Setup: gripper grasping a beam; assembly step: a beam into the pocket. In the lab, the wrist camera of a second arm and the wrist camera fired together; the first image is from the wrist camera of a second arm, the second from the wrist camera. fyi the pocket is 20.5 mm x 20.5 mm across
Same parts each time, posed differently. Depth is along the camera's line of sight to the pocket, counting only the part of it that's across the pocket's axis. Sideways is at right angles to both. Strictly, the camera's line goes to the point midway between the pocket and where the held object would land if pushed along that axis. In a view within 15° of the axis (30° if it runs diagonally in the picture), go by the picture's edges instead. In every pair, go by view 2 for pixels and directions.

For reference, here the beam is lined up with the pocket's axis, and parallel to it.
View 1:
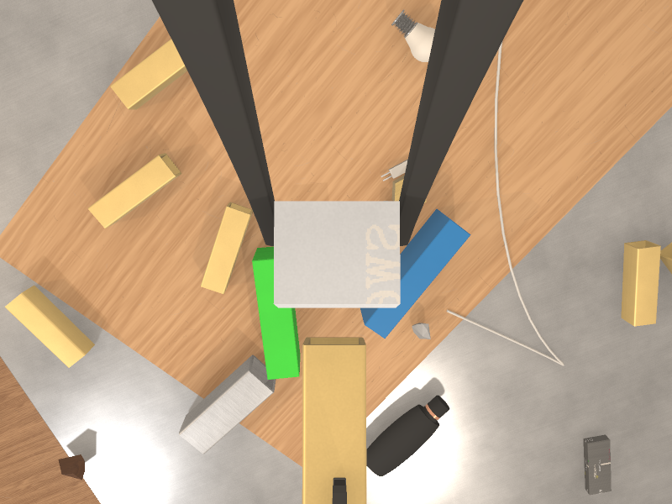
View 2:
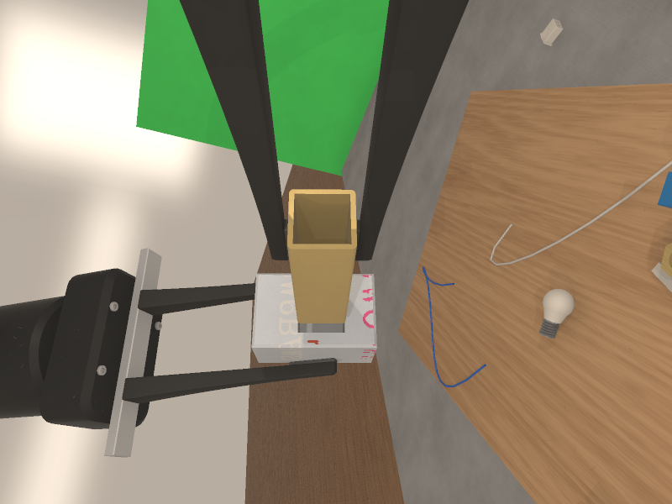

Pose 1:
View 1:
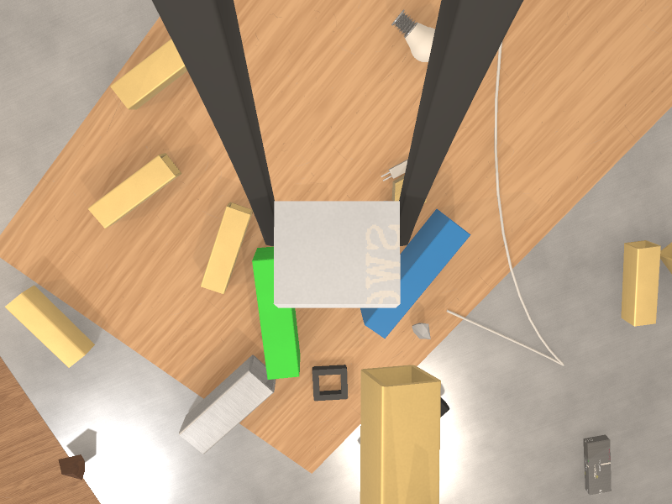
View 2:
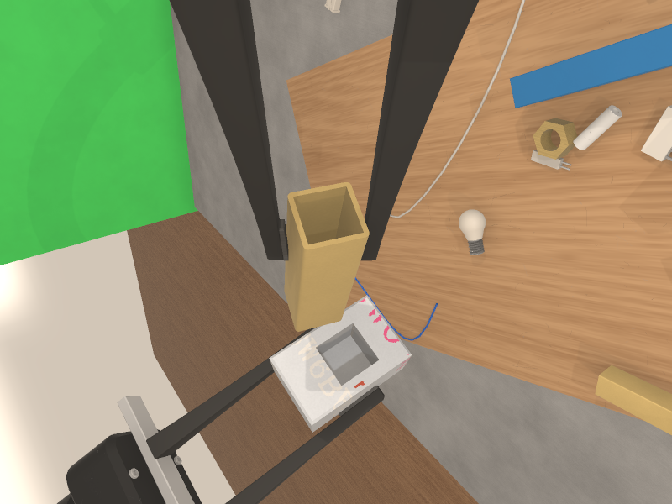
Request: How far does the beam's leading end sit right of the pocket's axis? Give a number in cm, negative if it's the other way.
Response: -1.63
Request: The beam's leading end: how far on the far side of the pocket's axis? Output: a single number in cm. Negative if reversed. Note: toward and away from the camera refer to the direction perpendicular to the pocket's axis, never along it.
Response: +1.39
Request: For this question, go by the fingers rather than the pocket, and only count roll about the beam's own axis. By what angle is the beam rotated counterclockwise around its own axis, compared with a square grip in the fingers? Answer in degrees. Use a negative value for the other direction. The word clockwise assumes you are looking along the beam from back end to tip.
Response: +17
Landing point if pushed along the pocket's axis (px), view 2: [313, 321]

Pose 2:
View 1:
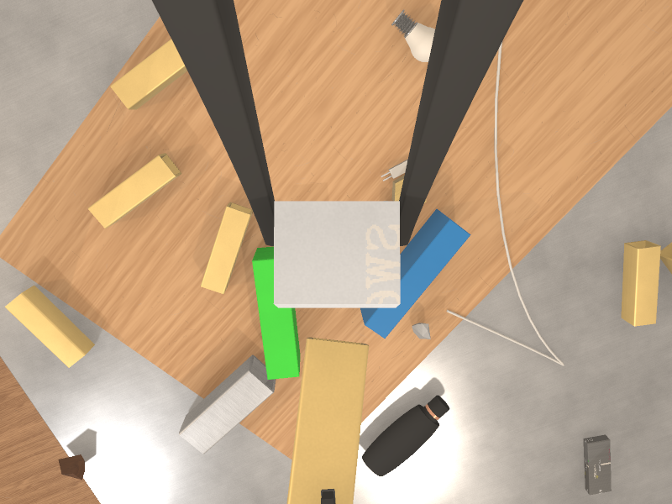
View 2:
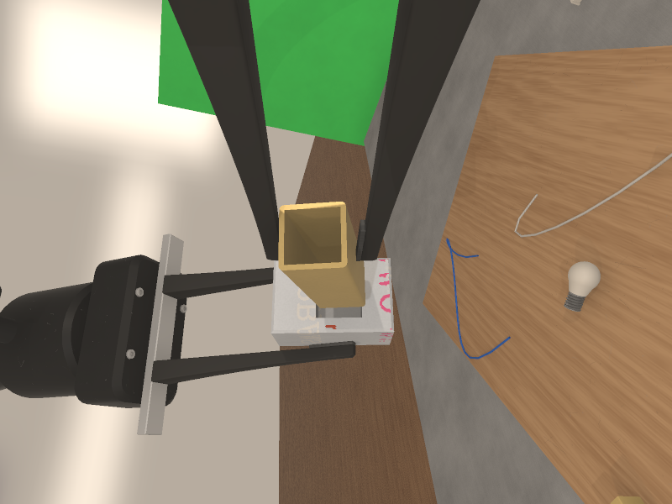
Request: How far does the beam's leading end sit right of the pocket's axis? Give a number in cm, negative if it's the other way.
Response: +0.15
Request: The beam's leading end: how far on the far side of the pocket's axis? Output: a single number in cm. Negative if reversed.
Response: +0.09
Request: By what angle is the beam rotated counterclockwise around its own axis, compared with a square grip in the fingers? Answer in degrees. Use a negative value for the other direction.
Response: +1
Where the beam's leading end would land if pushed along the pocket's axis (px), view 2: [341, 293]

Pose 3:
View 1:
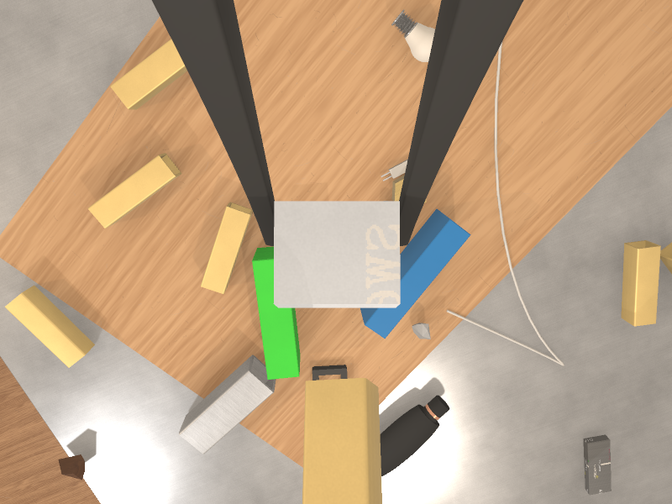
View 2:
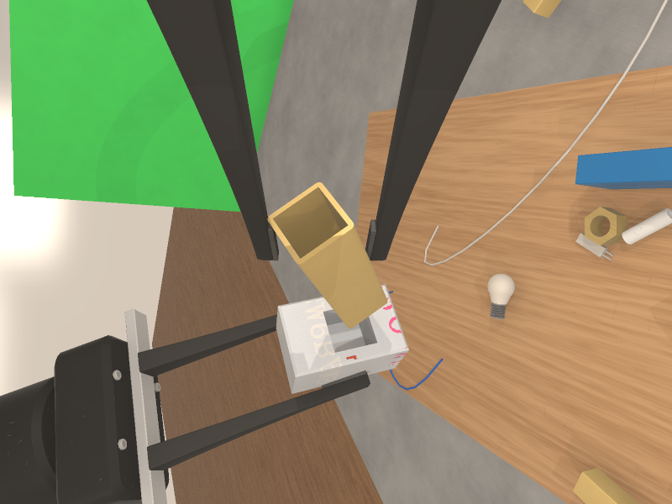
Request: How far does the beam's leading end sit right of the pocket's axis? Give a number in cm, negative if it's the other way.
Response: -0.24
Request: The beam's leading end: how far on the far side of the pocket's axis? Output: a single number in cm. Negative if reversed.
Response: +0.17
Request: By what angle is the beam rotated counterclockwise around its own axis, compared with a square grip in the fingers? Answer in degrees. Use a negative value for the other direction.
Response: +32
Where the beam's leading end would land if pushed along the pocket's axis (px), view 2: [346, 321]
